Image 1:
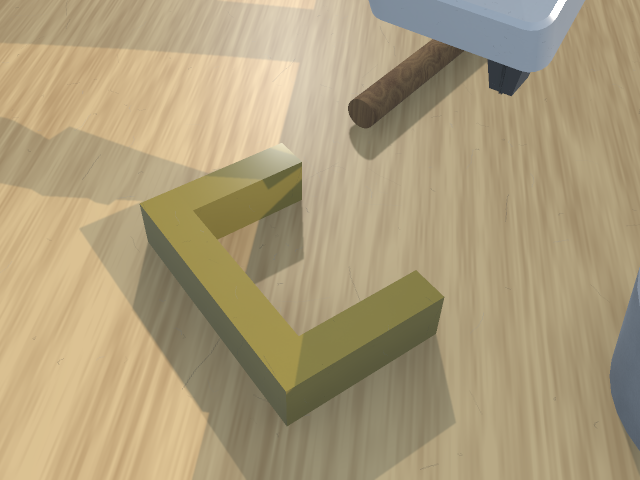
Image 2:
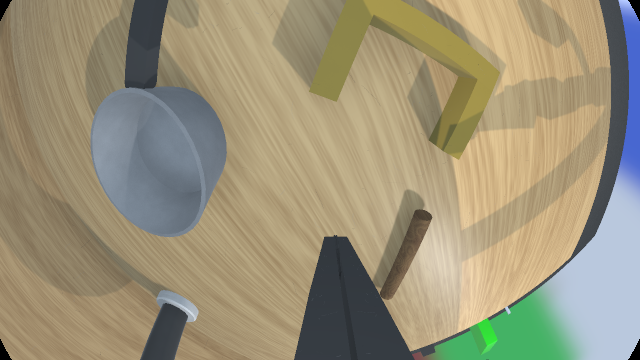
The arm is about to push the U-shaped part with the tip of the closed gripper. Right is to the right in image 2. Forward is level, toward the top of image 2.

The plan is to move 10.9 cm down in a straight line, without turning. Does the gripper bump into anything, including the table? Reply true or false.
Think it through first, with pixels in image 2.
Path of the gripper's tip: [334, 247] to [326, 162]
Height above the table: 10.4 cm to -0.5 cm
After 10.4 cm, a finger hits the table at [326, 155].
Answer: true
